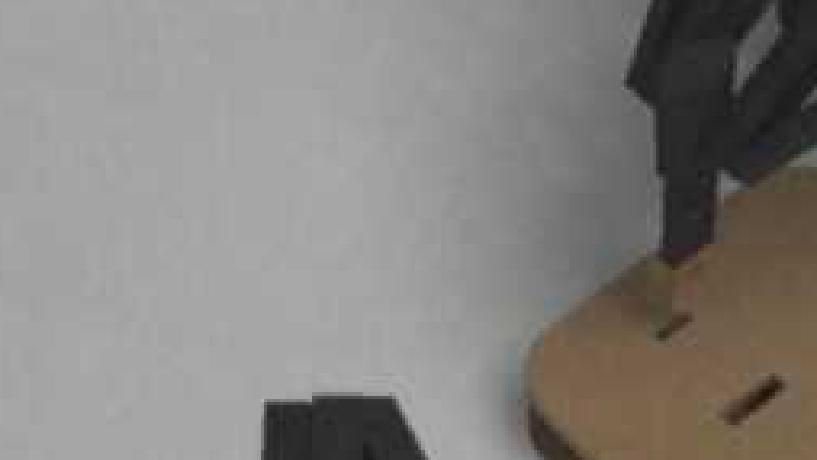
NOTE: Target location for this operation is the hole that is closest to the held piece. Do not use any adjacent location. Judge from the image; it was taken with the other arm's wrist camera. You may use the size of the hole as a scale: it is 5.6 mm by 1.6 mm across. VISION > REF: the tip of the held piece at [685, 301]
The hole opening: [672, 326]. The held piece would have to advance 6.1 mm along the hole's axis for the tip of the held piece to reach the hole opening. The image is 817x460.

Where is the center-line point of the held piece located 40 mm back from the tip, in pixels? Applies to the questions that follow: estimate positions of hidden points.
[694, 100]
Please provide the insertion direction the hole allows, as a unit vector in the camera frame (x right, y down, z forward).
[0.08, 0.50, 0.86]
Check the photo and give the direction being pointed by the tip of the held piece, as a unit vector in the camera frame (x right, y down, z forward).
[0.09, 0.49, 0.87]
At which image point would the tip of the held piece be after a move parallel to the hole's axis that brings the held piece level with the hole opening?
[683, 328]
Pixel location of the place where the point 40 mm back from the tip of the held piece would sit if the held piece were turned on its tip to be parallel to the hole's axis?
[697, 97]
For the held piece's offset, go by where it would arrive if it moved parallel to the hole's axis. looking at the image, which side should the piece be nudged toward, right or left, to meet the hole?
left
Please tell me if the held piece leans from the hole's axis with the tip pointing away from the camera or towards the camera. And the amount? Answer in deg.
away, 0.5°
